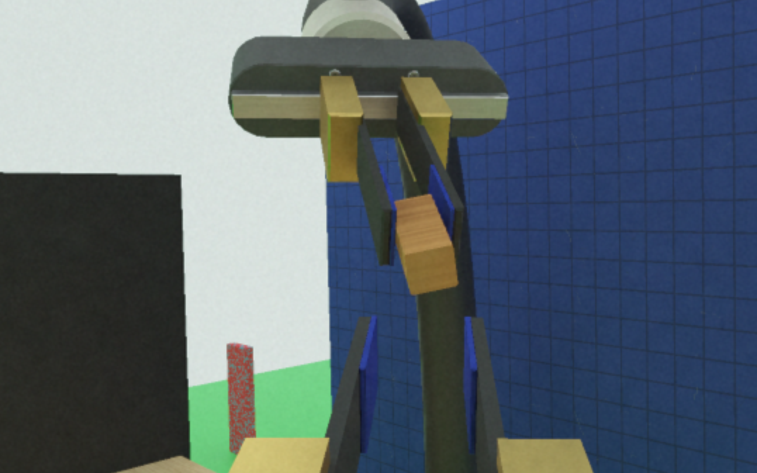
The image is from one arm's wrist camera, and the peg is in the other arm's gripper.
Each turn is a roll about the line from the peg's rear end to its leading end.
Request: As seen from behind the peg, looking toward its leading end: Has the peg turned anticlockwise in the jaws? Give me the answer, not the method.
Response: No
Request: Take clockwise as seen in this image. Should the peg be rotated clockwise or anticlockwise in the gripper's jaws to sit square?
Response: Clockwise
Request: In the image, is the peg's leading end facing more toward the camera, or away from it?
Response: Toward
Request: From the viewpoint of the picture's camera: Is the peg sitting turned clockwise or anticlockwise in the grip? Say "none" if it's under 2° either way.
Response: Anticlockwise
